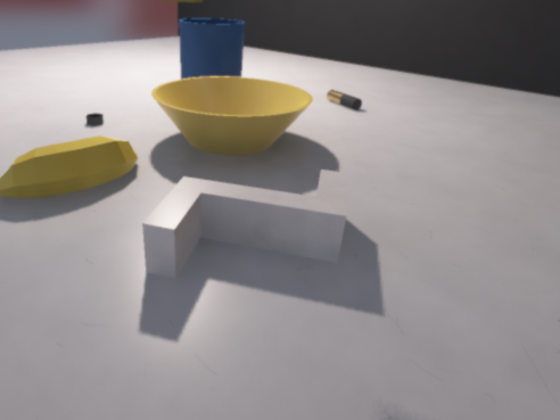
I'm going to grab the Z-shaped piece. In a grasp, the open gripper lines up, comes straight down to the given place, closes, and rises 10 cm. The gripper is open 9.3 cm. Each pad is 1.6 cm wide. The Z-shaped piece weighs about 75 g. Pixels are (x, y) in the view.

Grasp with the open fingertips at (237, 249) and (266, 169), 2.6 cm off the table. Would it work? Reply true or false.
true
